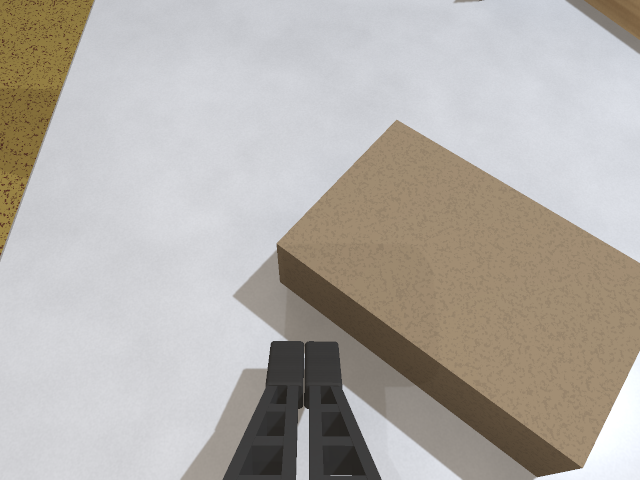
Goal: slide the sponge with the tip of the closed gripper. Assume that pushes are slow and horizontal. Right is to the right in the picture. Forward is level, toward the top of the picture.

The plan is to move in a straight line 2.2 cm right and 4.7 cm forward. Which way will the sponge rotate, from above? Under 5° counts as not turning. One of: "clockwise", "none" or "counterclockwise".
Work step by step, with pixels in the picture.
The push goes from (304, 352) to (371, 218).
In the picture, it goes mostly up.
The center of mass is at (460, 282).
The push's line passes left of the center of mass.
Pushing up, left of the center of mass, turns it clockwise.
Answer: clockwise

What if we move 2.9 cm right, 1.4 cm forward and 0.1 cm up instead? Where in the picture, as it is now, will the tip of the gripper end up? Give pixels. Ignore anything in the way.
(398, 308)

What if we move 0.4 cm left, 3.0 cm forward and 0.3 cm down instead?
(294, 266)

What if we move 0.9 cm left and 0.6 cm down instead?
(273, 358)

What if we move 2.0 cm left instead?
(235, 351)

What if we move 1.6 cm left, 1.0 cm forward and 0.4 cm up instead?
(251, 315)

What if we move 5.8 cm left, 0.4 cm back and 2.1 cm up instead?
(75, 341)
